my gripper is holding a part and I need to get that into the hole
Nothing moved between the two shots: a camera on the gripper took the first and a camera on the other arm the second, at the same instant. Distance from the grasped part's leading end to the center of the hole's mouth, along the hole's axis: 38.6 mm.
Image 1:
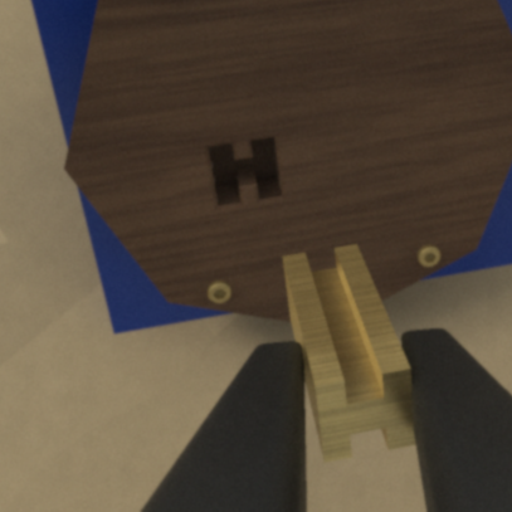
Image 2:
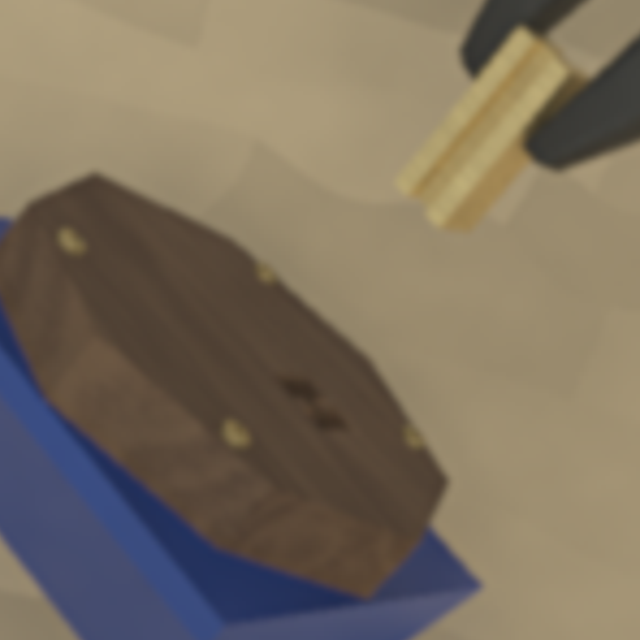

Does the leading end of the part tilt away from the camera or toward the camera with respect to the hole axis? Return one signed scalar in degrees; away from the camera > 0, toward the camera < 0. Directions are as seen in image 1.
2

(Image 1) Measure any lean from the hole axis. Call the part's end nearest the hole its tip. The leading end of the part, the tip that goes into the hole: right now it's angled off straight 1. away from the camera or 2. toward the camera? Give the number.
1

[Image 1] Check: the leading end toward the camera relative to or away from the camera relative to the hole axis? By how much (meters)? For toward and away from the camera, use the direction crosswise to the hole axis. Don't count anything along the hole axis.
Away, 0.0040 m

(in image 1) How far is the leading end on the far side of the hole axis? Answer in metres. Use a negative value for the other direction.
0.0040

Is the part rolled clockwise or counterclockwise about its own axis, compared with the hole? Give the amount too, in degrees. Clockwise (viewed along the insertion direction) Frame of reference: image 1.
0°

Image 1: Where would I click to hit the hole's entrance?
[246, 173]

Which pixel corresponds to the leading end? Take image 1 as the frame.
[323, 282]

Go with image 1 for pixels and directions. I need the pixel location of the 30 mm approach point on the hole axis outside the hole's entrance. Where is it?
[260, 248]

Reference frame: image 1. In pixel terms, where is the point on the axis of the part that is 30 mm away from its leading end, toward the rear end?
[361, 398]

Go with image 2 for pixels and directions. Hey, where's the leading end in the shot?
[432, 207]

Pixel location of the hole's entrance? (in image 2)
[315, 402]

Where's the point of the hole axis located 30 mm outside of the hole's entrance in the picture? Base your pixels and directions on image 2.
[424, 278]

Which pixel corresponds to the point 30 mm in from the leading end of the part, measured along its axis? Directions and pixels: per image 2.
[544, 71]

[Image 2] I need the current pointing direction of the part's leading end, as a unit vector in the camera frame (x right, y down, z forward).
[-0.59, 0.70, 0.41]

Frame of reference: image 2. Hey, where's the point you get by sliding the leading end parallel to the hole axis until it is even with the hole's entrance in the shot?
[293, 368]

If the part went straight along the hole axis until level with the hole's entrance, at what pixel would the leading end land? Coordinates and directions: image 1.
[292, 180]
